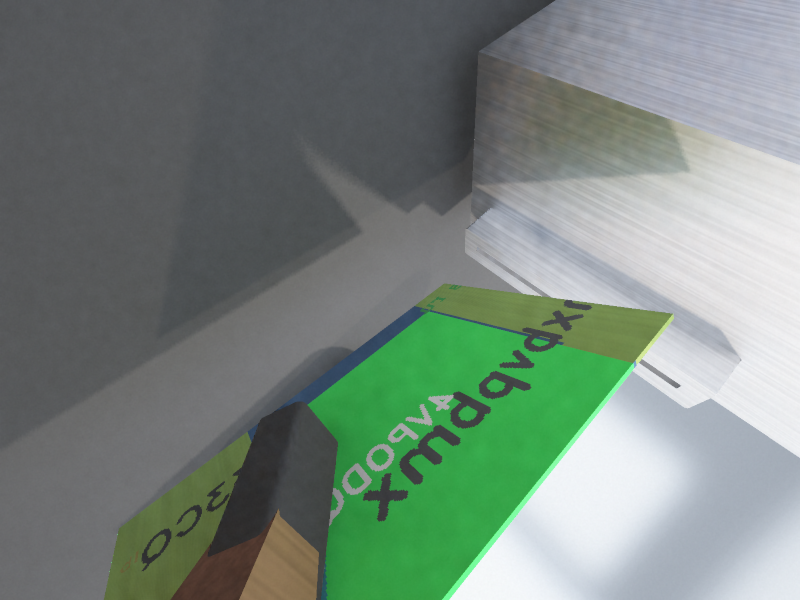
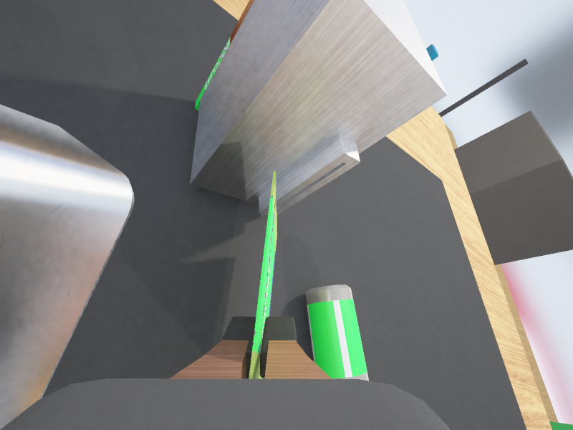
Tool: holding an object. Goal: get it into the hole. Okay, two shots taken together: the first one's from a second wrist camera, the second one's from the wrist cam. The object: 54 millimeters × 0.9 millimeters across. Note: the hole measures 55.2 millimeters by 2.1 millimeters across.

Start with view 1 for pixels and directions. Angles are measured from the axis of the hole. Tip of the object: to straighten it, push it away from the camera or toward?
Toward
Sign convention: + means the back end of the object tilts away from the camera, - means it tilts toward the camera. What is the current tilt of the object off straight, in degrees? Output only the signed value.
-9
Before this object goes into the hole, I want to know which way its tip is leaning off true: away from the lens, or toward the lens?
Away from the lens
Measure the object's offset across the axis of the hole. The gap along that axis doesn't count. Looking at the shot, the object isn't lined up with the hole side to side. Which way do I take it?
Right
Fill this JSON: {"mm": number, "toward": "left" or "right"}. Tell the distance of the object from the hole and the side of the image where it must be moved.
{"mm": 8, "toward": "right"}
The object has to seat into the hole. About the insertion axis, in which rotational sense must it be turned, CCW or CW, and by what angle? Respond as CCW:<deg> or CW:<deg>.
CW:36
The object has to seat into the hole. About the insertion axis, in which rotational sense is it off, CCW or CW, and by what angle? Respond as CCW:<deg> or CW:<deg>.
CCW:36
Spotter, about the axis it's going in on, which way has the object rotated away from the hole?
Counterclockwise
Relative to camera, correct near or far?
Far
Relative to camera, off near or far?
Near
